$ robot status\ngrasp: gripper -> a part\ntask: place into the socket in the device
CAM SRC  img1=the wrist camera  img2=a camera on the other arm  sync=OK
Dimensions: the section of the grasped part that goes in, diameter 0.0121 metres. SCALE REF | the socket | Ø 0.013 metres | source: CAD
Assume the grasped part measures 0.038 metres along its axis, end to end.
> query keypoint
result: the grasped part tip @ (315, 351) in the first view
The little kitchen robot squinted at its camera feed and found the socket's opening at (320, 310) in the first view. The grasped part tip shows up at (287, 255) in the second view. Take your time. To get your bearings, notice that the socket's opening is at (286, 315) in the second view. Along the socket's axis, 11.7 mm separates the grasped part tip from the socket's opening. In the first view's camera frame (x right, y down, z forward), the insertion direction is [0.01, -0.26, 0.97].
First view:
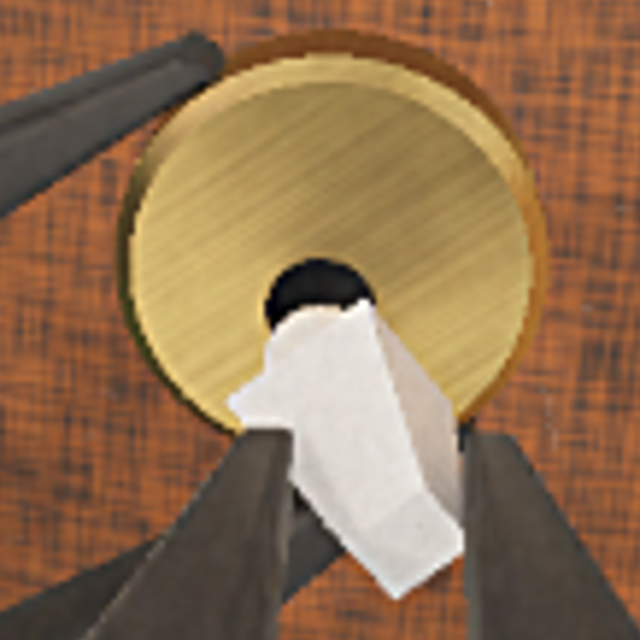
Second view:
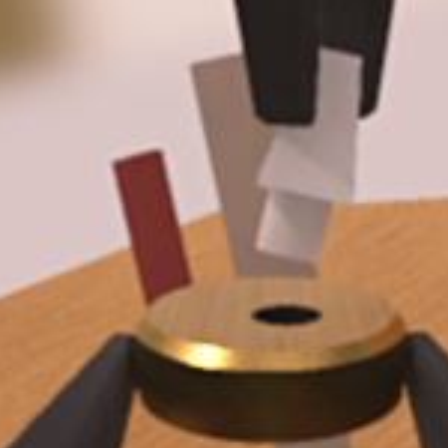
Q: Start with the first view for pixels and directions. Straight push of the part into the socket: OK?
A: Not yet. Tilt the part's rear end 17° left and 4° toward the camera, pivoting on its tip. Then slide it straight in.
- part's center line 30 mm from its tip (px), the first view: (386, 496)
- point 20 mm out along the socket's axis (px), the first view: (312, 380)
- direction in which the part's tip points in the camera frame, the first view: [-0.26, -0.34, 0.90]
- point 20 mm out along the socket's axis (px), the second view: (286, 211)
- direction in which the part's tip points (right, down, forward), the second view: [-0.23, 0.97, 0.00]
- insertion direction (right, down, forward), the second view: [0.01, 0.99, 0.17]
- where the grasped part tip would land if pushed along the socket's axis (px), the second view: (287, 315)
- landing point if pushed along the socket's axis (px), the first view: (320, 312)
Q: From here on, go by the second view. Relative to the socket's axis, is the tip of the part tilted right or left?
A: left
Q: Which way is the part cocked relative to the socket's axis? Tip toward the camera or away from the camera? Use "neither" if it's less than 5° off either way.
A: toward
